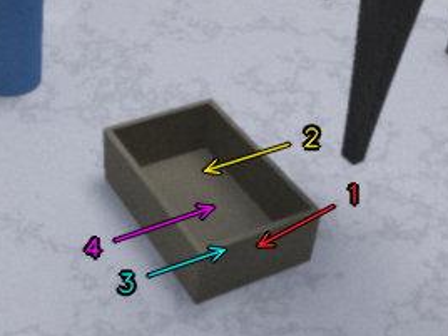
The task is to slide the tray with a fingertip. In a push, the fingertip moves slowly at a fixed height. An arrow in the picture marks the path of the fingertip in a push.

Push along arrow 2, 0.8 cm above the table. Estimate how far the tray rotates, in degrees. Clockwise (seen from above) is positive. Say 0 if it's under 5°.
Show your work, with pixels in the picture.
The push goes from (288, 144) to (205, 170).
In the picture, it goes mostly left.
The center of mass is at (203, 199). Projected to the push's height, it's at (202, 208).
The push's line passes above the center of mass.
Pushing left, above the center of mass, turns it counterclockwise.
Answer: -15
